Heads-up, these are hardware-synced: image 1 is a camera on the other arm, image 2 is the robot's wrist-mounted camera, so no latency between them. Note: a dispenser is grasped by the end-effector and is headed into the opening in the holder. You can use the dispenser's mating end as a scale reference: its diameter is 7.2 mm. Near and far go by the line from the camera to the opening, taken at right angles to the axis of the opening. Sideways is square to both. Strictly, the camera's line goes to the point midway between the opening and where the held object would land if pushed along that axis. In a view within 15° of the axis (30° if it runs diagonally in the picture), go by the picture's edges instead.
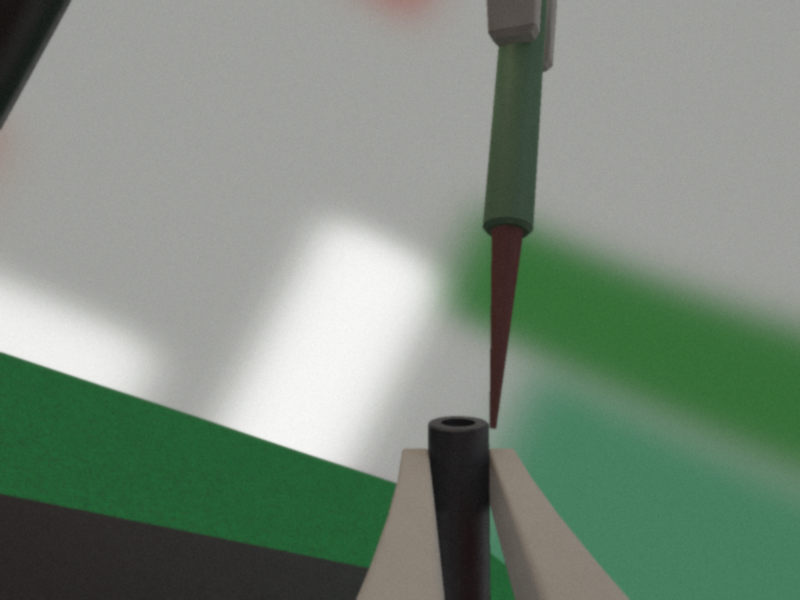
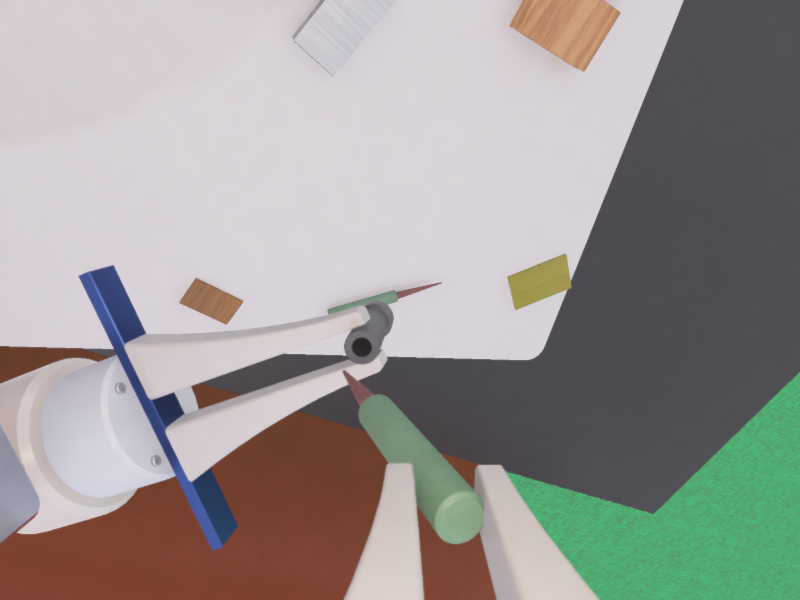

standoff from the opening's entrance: 1.0 mm

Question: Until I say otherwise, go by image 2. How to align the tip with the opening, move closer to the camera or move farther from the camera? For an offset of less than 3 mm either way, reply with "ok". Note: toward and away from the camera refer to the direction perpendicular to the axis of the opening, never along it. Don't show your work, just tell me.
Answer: closer

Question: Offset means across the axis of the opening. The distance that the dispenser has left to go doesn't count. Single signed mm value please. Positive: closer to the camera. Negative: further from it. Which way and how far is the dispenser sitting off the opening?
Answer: -11.2
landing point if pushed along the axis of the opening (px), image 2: [344, 371]
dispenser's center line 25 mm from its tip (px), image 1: [501, 312]
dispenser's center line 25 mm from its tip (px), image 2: [360, 392]
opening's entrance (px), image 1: [458, 422]
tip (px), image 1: [492, 428]
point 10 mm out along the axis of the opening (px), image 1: [457, 377]
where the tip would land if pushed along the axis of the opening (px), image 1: [492, 433]

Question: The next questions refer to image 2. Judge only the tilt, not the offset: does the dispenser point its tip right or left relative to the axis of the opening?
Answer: left

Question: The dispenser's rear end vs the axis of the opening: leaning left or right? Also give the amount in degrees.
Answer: 19 degrees right

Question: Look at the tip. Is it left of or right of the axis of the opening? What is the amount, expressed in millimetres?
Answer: 1.7 mm left
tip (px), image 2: [344, 371]
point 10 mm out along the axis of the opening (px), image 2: [358, 354]
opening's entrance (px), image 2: [361, 347]
